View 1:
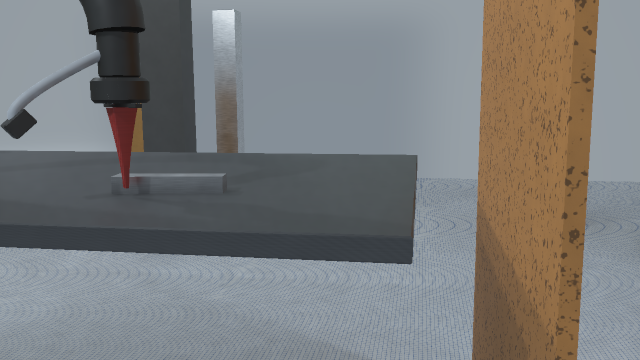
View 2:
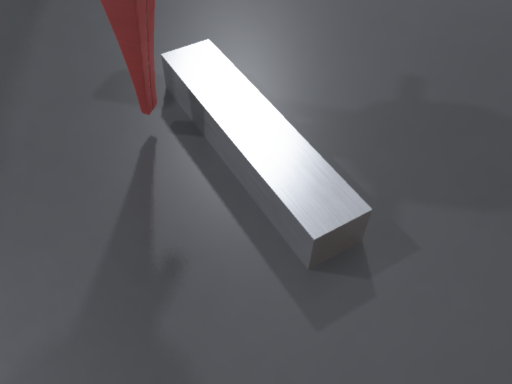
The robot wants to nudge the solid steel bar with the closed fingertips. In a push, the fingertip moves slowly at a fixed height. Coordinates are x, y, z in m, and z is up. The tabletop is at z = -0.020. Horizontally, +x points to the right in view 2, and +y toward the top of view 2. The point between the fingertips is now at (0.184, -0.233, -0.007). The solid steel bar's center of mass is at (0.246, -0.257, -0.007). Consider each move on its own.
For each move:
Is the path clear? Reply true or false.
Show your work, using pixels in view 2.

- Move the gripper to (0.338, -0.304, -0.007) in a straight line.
Path of the gripper's tip: (149, 109) to (428, 204)
Height above the table: 0.013 m to 0.013 m
After 0.030 m, a finger hits the solid steel bar at (200, 63).
Answer: false

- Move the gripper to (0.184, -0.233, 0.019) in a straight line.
Path of the gripper's tip: (149, 109) to (142, 73)
Height above the table: 0.013 m to 0.039 m
Nothing is in the way.
Answer: true
